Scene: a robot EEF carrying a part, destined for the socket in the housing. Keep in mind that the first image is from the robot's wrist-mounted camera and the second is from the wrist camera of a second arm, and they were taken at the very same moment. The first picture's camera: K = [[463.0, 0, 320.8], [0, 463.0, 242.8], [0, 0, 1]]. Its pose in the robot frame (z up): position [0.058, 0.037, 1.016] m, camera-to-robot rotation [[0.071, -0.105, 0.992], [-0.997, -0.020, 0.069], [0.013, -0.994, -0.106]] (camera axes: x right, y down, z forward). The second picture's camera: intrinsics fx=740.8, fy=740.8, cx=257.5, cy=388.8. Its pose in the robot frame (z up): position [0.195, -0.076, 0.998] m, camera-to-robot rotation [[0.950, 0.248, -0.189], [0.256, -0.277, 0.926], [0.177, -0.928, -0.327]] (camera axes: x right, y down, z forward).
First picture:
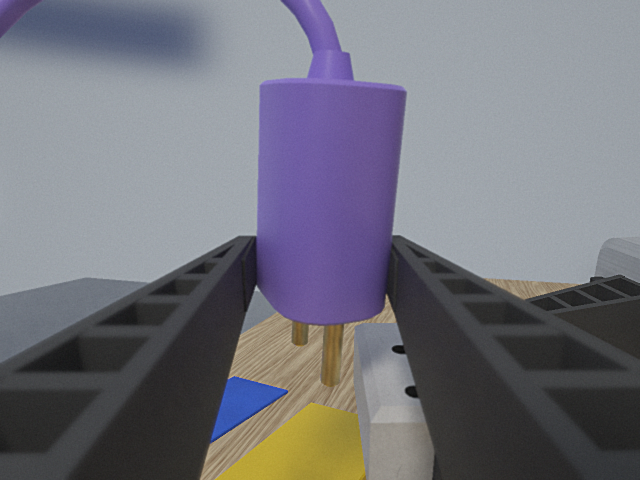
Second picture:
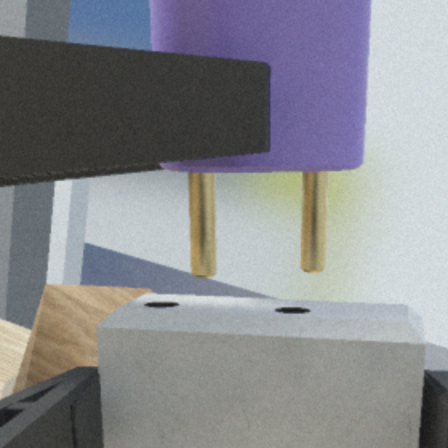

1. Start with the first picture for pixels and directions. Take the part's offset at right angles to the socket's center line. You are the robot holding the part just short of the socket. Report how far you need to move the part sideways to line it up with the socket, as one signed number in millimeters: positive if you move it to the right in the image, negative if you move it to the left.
+22.8 mm

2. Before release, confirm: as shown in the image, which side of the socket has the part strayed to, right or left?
Left

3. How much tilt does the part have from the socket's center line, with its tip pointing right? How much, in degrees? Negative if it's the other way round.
-3.3

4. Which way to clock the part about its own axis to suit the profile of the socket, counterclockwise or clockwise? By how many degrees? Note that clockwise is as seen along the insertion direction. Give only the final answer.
23.2° clockwise

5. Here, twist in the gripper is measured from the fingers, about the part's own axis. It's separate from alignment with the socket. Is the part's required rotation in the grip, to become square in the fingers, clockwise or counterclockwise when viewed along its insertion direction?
Clockwise

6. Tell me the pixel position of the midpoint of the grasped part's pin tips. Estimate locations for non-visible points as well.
x=313, y=361

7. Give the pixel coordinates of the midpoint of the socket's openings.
x=407, y=368

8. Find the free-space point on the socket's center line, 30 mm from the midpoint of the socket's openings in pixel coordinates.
x=414, y=250

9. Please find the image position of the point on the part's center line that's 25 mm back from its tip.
x=319, y=263

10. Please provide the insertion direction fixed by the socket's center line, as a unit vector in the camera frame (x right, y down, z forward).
[0.00, 0.96, 0.28]

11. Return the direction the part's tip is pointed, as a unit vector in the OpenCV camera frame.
[-0.06, 0.96, 0.28]

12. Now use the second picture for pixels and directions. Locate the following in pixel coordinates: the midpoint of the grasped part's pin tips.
x=259, y=273

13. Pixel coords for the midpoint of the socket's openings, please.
x=226, y=307

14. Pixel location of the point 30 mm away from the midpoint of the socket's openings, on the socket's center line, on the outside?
x=225, y=79

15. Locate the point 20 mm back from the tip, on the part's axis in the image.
x=259, y=149

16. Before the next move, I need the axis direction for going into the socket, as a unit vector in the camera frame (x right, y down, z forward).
[-0.01, 0.96, 0.29]

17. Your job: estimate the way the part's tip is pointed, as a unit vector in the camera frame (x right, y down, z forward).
[0.00, 0.94, 0.34]

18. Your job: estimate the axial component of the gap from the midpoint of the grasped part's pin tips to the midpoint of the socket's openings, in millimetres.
1.8

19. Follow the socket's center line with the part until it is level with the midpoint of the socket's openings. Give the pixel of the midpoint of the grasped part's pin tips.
x=259, y=283

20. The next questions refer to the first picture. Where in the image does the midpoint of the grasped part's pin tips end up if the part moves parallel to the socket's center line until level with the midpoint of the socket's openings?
x=313, y=367
